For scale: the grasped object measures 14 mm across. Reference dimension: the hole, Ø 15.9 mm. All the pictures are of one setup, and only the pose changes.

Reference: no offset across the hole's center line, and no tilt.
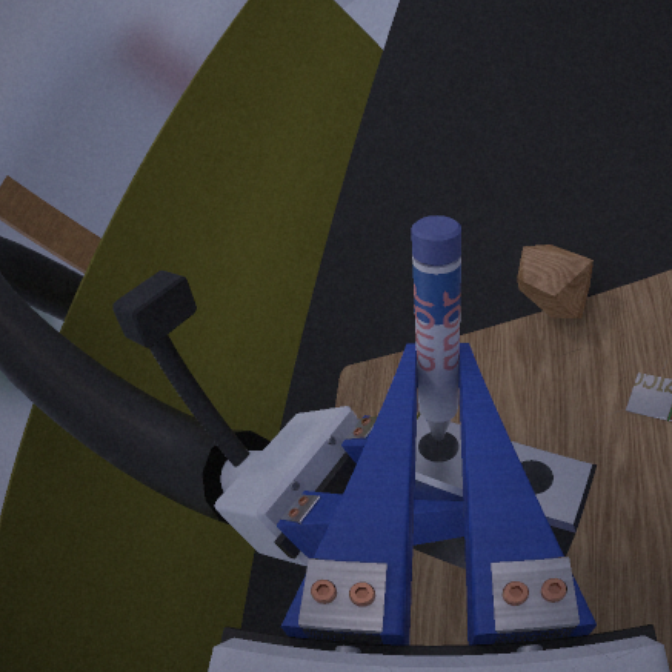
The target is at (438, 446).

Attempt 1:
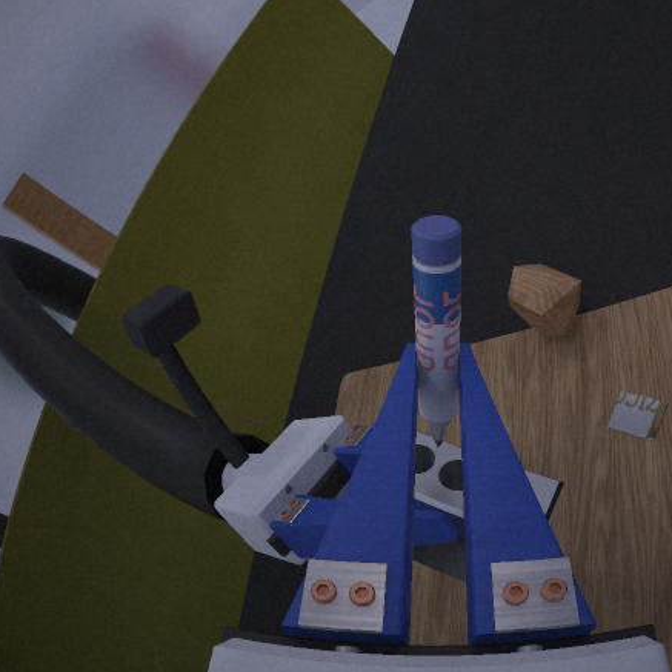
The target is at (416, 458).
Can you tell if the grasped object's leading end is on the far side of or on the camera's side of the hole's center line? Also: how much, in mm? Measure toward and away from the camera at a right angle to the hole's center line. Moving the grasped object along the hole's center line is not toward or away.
6.5 mm to the camera's side
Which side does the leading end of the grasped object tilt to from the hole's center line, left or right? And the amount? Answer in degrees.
0°
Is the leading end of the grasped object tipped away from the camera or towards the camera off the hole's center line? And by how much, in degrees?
0°

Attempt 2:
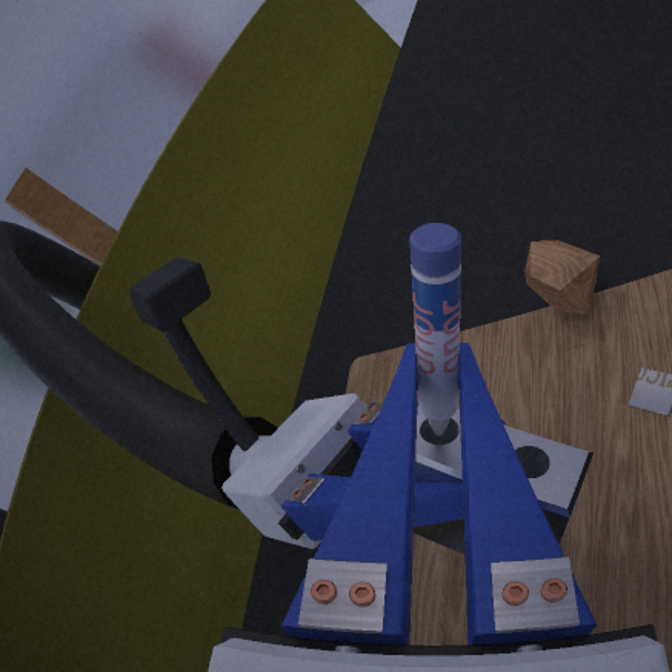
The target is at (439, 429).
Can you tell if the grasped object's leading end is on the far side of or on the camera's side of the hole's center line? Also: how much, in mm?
5.1 mm to the camera's side
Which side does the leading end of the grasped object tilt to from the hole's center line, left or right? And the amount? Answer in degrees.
0°
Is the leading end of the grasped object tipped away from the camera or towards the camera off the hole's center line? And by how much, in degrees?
5° away

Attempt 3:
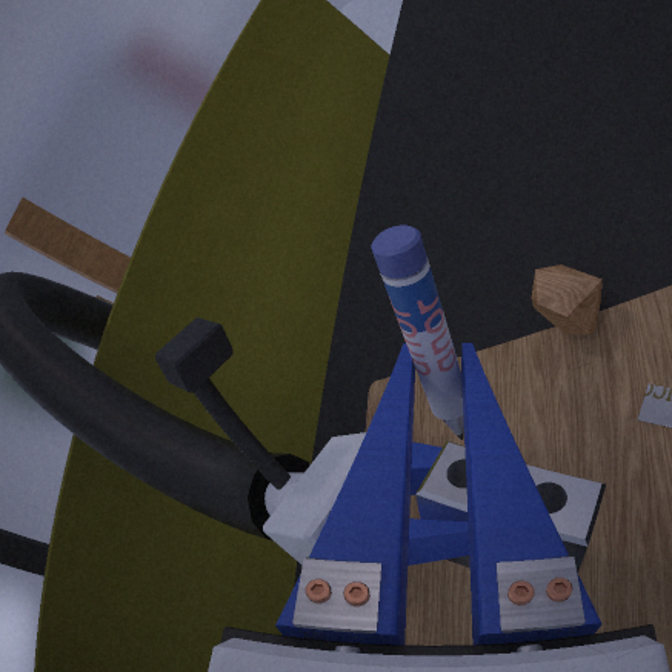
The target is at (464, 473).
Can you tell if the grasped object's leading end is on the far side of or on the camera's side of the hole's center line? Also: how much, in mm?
3.0 mm to the camera's side
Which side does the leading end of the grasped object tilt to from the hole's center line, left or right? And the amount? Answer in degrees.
8° right
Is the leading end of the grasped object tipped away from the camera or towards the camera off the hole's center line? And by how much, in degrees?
2° away

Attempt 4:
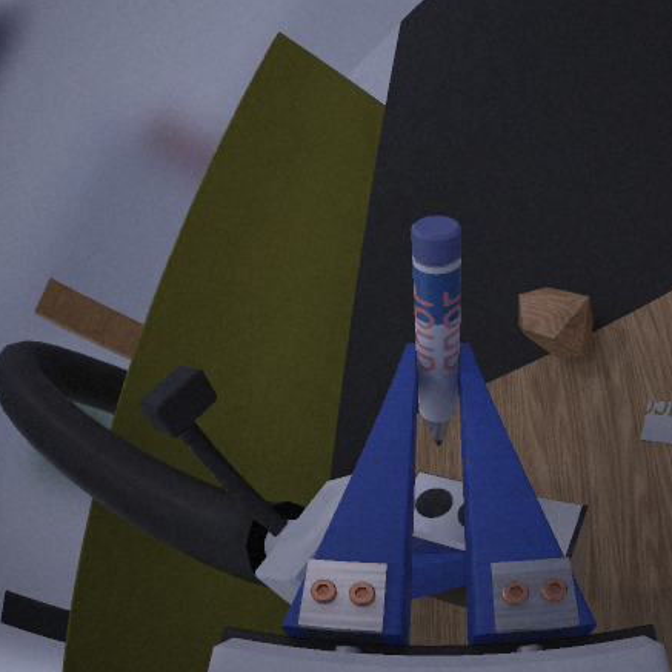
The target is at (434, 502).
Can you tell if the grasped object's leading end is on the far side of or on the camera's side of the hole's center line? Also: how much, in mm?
6.4 mm to the far side
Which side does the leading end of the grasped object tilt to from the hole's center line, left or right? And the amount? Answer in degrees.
9° left
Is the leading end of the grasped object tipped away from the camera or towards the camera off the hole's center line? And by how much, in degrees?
7° away

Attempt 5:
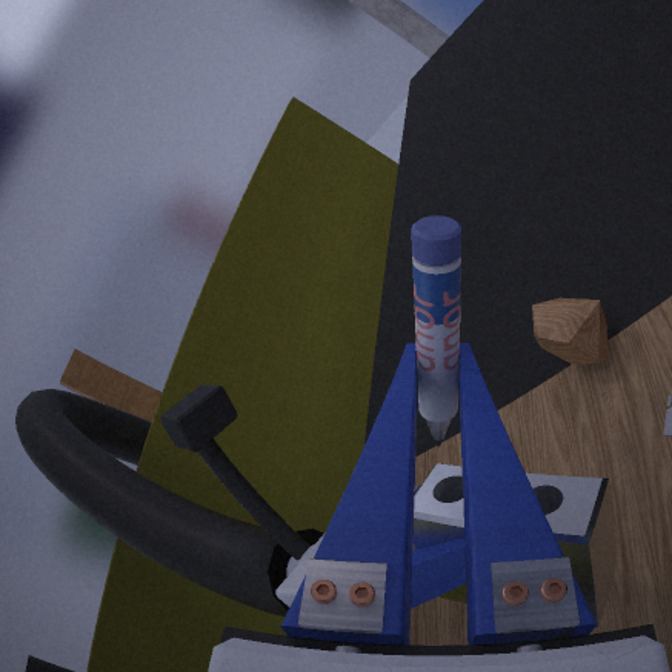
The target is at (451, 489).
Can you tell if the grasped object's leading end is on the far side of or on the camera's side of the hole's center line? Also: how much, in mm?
3.7 mm to the far side
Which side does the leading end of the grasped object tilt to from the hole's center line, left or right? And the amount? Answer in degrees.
11° left
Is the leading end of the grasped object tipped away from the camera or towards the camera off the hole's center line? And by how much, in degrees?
16° away

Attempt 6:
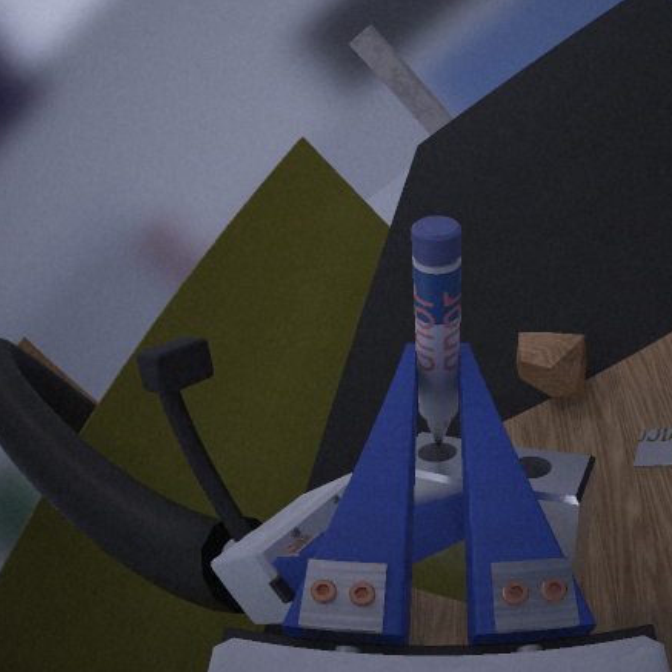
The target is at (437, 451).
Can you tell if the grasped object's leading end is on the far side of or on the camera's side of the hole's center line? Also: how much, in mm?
2.9 mm to the camera's side
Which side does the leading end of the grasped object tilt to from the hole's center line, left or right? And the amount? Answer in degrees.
2° left
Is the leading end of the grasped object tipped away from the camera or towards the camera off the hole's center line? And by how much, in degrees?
23° away

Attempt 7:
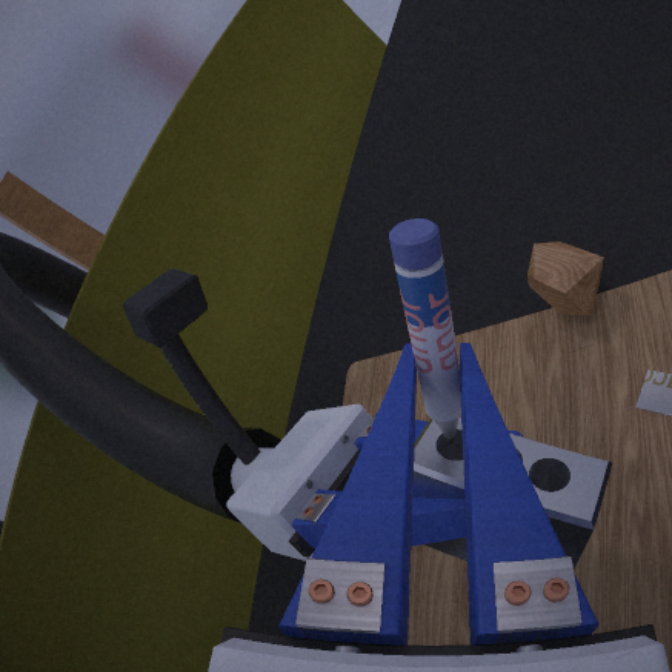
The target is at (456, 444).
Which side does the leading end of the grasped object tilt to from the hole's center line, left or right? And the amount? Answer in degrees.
7° right
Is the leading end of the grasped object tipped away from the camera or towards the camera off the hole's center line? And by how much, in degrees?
1° away
